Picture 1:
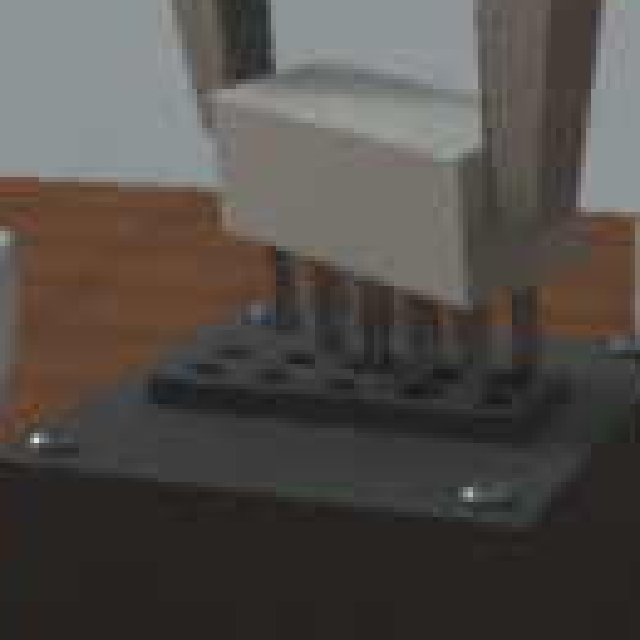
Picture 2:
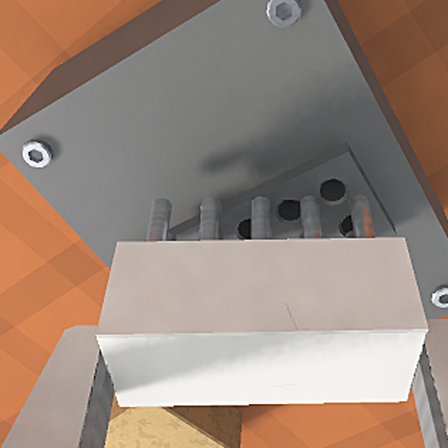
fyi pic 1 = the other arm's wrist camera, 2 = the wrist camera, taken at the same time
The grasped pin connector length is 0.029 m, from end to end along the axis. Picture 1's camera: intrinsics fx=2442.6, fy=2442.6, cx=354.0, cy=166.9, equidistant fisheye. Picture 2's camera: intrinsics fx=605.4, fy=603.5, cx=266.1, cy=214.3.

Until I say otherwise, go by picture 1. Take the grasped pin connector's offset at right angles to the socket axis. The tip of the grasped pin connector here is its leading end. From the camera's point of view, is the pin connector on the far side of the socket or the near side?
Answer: The far side
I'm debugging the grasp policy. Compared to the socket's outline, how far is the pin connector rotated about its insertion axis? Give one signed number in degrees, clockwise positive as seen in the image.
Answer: 30°
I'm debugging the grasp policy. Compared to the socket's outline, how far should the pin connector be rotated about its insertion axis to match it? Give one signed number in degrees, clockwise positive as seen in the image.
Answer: -30°
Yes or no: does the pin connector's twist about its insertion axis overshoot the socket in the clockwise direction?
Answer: Yes
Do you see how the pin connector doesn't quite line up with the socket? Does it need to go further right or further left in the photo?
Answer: It needs to go further left.
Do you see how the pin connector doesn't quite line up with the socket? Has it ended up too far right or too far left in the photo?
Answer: It's ended up too far right.
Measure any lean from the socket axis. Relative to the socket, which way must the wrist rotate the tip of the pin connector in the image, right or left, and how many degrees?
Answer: Left, 5 degrees
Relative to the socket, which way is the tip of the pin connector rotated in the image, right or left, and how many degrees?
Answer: Right, 5 degrees
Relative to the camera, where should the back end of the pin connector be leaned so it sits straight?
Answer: Away from the camera
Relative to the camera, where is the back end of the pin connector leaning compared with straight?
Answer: Toward the camera
